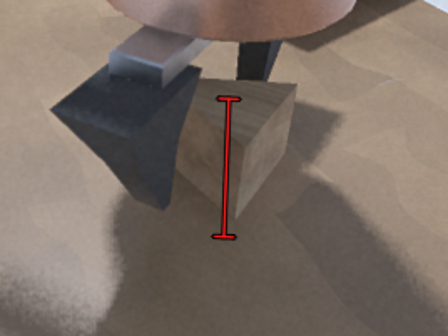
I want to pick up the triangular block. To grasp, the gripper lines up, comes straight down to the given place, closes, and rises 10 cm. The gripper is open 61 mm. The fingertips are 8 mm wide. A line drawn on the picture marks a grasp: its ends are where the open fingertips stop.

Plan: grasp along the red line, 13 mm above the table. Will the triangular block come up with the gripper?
Yes
